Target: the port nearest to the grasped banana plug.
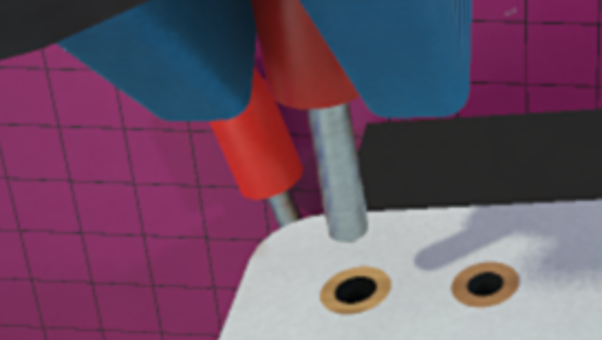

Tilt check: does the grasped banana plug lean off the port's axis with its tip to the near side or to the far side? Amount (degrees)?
1° to the far side
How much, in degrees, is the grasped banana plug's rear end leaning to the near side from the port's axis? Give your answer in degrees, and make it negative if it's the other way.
1
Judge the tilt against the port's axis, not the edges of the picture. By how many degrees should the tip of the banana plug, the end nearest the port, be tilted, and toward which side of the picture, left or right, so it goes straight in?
3° to the right
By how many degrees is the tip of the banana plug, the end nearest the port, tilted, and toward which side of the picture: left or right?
3° to the left
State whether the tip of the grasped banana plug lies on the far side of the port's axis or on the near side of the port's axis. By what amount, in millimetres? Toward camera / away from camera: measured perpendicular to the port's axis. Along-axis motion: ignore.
1 mm to the near side
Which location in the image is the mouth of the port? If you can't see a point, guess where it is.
[355, 290]
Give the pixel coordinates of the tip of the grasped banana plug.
[349, 234]
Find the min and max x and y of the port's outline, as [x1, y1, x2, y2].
[334, 275, 377, 304]
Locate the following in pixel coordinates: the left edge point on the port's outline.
[334, 295]
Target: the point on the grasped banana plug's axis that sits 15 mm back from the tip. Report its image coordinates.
[327, 106]
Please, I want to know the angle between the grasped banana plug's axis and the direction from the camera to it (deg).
53
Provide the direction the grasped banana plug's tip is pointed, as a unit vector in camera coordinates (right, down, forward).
[0.07, 0.87, 0.49]
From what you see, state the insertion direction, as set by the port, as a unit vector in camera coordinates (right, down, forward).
[0.13, 0.87, 0.48]
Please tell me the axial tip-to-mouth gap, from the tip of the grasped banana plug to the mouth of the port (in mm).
7
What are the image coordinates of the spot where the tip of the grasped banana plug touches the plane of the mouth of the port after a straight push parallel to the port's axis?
[362, 292]
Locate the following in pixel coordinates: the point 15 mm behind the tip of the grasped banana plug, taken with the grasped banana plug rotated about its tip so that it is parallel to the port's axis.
[320, 106]
